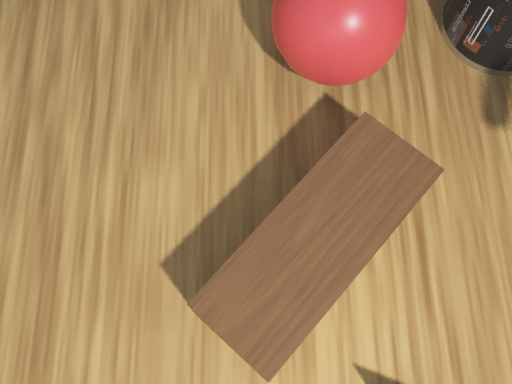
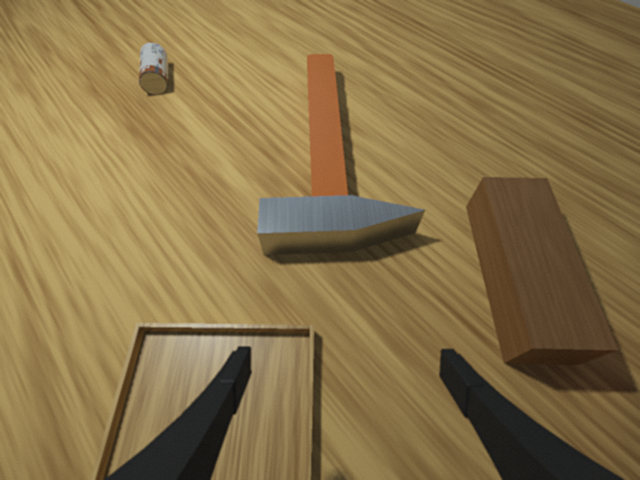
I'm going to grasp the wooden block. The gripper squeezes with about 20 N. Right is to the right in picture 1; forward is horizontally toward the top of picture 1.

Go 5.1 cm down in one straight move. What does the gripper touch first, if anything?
Nothing
